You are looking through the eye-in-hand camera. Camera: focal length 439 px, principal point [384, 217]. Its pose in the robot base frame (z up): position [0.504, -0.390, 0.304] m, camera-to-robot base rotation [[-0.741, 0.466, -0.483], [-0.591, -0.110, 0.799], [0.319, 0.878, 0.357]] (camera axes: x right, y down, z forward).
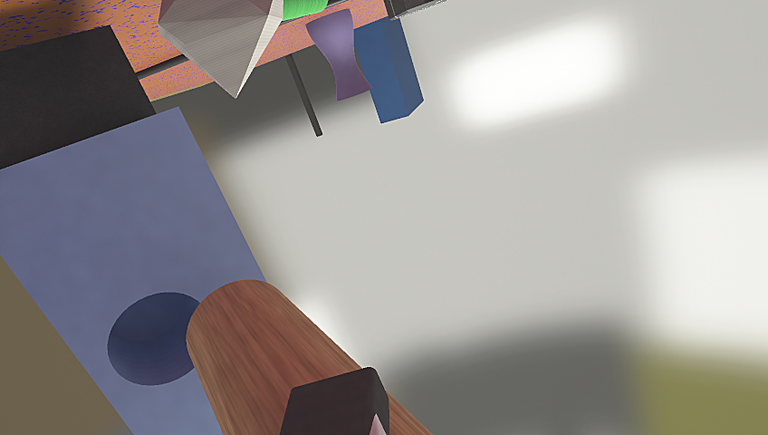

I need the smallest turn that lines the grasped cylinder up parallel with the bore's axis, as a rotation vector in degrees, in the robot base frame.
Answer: [4, 0, -4]
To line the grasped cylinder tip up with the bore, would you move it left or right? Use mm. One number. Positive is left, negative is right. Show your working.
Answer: Tip at [241, 329], bore at [163, 338]
Gap along the axis ≈ 25.4 mm
Pushed straight in, it lands at [214, 303]
Its miss has a component of 54.3 px right
Scale that way ≈ 3.59 px/mm
Offset = 54.3 / 3.59 = 15.1 mm
So: 15.1
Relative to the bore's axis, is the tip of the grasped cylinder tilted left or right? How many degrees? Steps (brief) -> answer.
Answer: Tip at [241, 329]
30 mm back along its center line: [283, 387]
If it were straight, that would be at [289, 373]
The difference has a component of 6.3 px left
At about 4.68 px/mm, that's 6.3 / 4.68 = 1.3 mm
Its rear end leans asin(1.3 / 30) = 2° that way, so its tip points right
So: Right, 2°
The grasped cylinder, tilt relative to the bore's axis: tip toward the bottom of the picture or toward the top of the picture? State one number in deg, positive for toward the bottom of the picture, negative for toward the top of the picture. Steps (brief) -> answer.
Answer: Tip at [241, 329]
30 mm back along its center line: [283, 387]
If it were straight, that would be at [289, 373]
The difference has a component of 12.0 px toward the bottom of the picture
At about 4.47 px/mm, that's 12.0 / 4.47 = 2.7 mm
Its rear end leans asin(2.7 / 30) = 5° that way, so its tip points toward the top of the picture
So: -5
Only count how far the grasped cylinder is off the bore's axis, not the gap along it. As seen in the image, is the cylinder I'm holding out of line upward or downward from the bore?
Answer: upward
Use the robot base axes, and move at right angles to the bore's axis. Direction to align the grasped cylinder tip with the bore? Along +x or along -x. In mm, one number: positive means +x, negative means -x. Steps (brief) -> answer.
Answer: Move right ≈ -15.1 mm, along [-0.92, 0.00, 0.40]
Move toward the bottom of the picture ≈ 7.7 mm, along [0.40, 0.00, 0.92]
x: -15.1 × -0.92 + 7.7 × 0.4 = 17.0 mm
So: 17.0
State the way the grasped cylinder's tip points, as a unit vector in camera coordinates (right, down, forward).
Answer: [-0.55, -0.20, 0.81]
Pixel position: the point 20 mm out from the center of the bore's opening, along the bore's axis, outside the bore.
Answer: [177, 364]
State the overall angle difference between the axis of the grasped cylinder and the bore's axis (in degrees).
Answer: 6°
